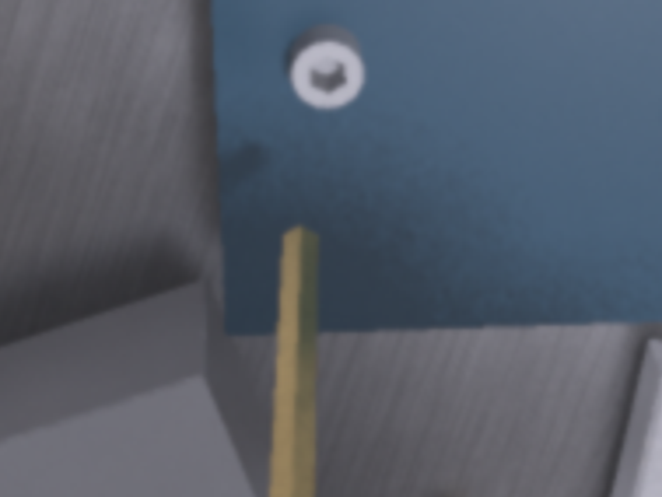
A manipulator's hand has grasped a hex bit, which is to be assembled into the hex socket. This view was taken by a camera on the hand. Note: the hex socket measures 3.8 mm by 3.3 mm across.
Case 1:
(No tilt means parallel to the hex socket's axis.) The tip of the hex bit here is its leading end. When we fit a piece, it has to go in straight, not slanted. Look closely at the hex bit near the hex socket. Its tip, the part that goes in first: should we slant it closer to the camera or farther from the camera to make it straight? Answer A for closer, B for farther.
A
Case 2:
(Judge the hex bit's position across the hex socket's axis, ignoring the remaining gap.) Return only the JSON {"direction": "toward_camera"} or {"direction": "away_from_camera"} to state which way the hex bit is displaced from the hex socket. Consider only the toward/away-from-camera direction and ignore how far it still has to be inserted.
{"direction": "away_from_camera"}
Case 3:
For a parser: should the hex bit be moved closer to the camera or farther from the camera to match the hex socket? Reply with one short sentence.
It should be moved closer to the camera.
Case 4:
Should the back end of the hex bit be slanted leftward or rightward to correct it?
It should be slanted rightward.
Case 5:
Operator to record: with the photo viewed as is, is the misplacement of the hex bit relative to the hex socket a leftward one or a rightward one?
Leftward
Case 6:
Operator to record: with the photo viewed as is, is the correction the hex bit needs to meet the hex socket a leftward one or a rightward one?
Rightward
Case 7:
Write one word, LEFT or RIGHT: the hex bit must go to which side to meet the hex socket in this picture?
RIGHT
